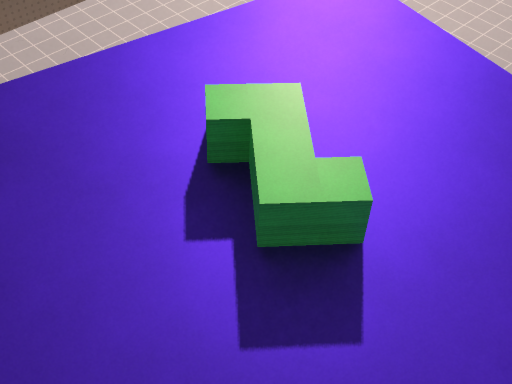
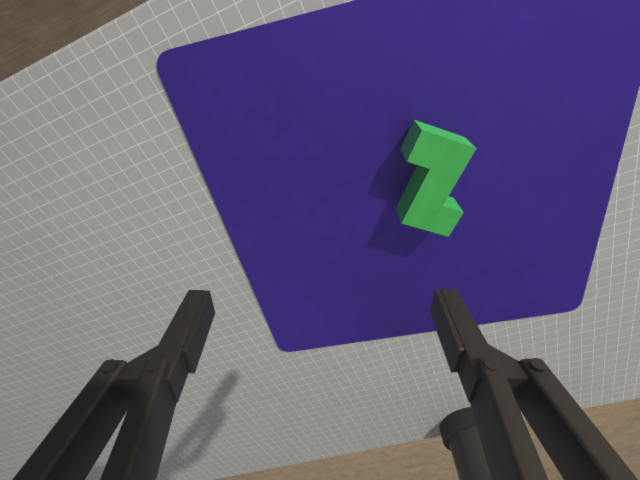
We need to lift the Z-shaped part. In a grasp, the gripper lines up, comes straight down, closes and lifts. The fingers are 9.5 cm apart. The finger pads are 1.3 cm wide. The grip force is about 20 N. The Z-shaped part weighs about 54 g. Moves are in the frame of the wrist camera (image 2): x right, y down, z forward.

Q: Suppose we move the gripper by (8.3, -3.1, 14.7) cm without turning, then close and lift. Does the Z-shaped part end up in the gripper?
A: No.

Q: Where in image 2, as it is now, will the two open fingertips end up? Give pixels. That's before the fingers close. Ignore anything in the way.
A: (362, 234) and (474, 234)

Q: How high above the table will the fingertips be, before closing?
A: 0.8 cm
